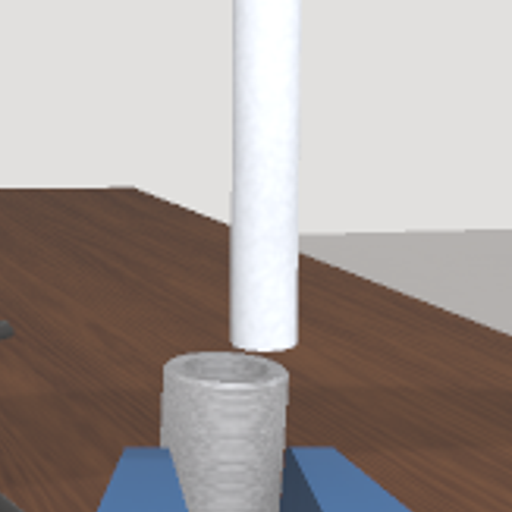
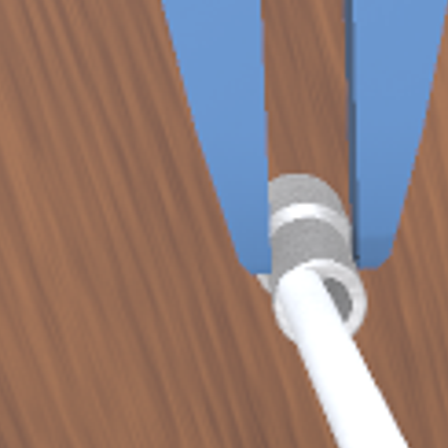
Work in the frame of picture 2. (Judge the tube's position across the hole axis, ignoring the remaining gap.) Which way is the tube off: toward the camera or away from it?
Toward the camera, 3.8 mm.

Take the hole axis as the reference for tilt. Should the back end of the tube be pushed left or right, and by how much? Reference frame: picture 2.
Left, 3°

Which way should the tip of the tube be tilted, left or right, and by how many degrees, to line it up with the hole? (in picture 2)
Right, 3 degrees

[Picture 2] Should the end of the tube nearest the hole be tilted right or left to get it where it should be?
right

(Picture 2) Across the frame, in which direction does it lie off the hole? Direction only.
left
